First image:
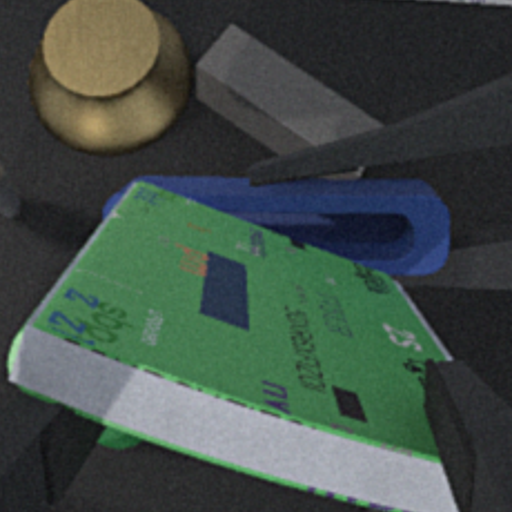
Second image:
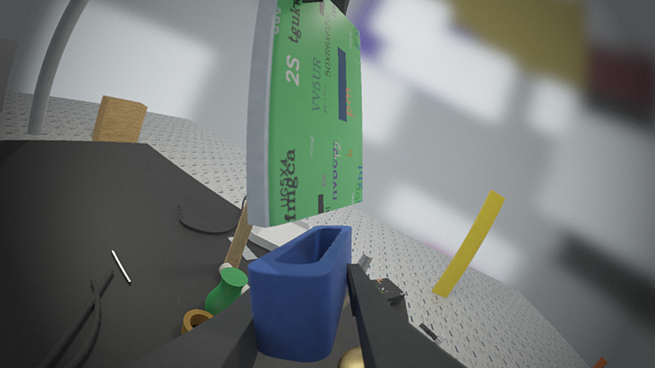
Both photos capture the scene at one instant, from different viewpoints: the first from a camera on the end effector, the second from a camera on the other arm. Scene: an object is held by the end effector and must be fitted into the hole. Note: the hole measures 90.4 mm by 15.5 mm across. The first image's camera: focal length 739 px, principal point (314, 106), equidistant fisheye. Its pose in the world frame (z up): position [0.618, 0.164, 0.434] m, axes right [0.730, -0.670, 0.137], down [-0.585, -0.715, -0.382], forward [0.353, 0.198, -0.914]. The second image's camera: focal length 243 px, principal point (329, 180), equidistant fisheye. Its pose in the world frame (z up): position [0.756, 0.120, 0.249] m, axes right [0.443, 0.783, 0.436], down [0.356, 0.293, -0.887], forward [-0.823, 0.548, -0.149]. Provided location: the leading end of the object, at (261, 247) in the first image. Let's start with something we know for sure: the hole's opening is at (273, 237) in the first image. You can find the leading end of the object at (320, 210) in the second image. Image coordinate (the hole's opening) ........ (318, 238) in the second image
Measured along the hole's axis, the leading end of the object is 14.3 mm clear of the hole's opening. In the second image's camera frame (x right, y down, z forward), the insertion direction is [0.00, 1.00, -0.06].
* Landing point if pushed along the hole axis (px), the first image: (264, 235)
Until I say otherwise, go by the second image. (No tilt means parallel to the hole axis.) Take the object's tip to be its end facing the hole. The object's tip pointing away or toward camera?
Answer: away
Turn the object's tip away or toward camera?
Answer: toward
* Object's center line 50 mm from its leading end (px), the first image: (268, 302)
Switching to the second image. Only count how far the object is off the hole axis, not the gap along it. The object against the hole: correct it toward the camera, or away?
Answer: toward the camera
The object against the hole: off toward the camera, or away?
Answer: away
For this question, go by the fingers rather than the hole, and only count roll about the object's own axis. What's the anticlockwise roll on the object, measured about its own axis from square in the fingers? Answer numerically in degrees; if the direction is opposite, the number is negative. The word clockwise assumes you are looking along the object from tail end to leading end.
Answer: -22.0
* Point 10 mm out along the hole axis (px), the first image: (272, 245)
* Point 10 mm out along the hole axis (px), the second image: (318, 219)
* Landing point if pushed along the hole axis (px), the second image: (320, 237)
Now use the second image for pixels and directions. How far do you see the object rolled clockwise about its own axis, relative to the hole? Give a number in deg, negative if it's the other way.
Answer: 22.1
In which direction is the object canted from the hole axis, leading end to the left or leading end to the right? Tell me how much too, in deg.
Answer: Right, 0.1°
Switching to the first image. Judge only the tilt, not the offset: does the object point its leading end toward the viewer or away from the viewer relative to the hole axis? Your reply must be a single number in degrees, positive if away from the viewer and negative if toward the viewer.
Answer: 2.4
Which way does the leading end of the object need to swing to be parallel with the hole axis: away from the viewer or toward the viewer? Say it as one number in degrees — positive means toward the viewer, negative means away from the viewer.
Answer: 2.4
